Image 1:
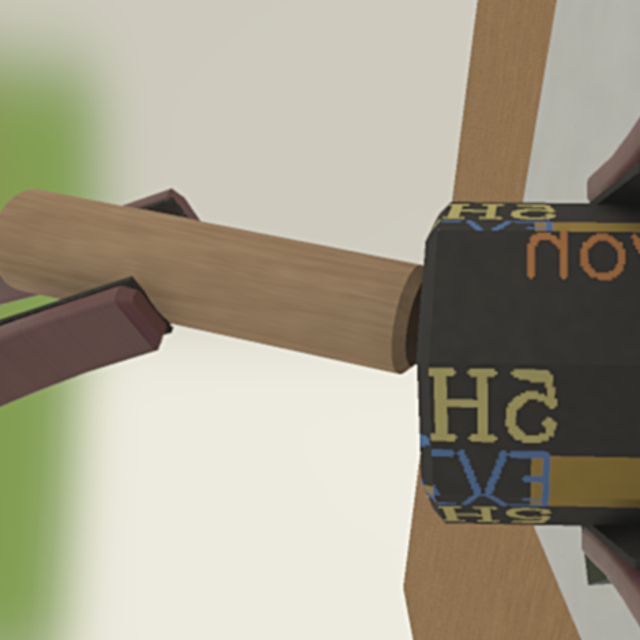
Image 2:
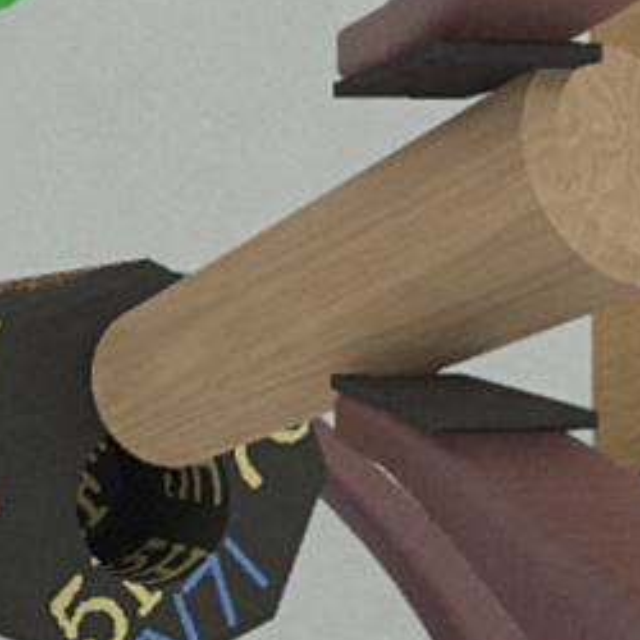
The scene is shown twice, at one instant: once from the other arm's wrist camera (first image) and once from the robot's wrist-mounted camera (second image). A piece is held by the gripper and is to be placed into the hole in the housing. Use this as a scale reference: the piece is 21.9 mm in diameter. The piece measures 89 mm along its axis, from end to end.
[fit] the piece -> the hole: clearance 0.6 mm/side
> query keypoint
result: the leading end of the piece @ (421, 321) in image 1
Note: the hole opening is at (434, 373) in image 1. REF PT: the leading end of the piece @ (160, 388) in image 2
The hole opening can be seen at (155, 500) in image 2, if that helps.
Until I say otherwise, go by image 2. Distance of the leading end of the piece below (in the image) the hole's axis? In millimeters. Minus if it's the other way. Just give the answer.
-15.1

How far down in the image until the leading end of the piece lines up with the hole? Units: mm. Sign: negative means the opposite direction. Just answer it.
+15.1

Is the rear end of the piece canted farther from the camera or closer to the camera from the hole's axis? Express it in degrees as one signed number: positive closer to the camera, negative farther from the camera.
-1

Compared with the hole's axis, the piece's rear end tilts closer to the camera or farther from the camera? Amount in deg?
farther, 1°

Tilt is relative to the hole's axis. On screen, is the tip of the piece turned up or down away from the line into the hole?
down

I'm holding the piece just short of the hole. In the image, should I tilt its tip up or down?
Up

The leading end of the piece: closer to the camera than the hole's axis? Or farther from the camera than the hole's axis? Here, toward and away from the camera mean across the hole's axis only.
closer

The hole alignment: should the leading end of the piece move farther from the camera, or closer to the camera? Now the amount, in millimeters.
farther, 2.9 mm
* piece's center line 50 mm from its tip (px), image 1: (190, 273)
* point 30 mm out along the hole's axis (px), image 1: (268, 370)
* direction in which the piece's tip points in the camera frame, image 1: [0.96, 0.21, -0.17]
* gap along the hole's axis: 4.0 mm
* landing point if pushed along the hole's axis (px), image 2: (147, 387)
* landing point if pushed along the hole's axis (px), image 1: (441, 322)
